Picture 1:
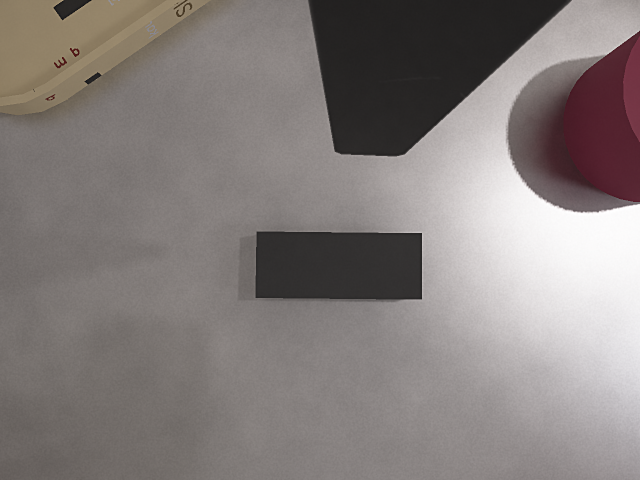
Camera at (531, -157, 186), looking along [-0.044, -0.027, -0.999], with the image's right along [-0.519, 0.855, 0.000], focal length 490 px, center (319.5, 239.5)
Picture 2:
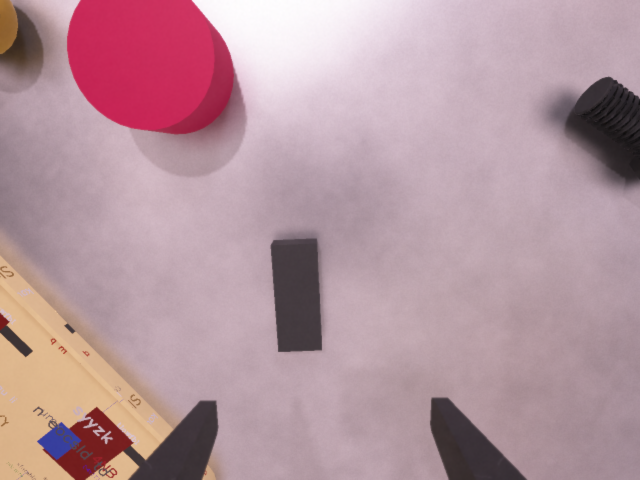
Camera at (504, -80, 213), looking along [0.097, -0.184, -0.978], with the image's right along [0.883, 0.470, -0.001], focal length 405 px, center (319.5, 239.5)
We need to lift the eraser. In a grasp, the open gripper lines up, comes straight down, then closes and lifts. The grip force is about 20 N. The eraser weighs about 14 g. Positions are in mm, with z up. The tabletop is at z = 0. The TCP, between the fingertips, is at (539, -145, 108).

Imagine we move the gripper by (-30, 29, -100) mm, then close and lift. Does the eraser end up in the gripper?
No.
